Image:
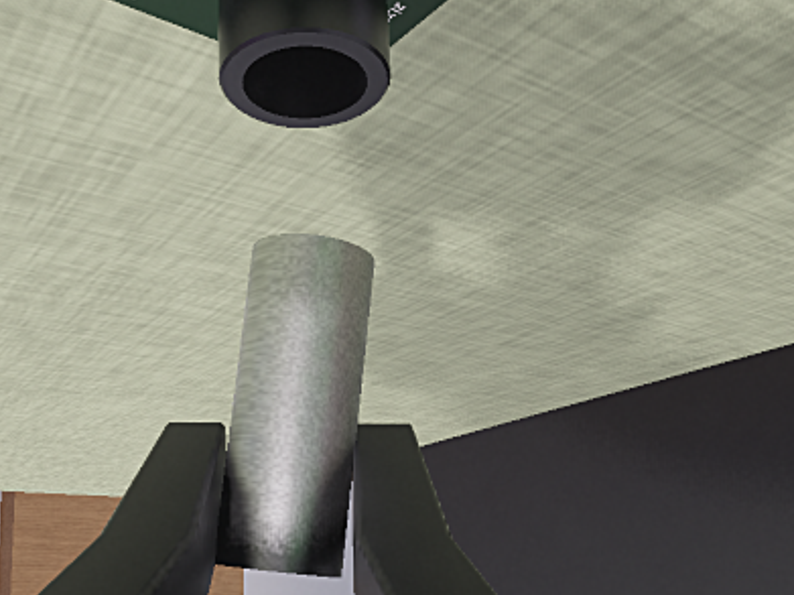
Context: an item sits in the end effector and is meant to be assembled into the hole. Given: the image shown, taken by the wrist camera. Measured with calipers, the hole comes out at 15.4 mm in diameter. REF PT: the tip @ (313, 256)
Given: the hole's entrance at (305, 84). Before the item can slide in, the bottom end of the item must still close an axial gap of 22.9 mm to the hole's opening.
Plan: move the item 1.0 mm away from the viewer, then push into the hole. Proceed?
Not yet. Swing the item's rear end 7.8° to the right and 3.6° toward the viewer, pivoting on its tip. Then make that move, and push it straight in.
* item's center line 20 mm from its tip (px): (294, 424)
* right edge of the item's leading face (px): (374, 262)
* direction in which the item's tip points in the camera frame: [0.11, -0.98, 0.15]
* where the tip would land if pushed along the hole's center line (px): (308, 80)
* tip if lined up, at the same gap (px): (309, 259)
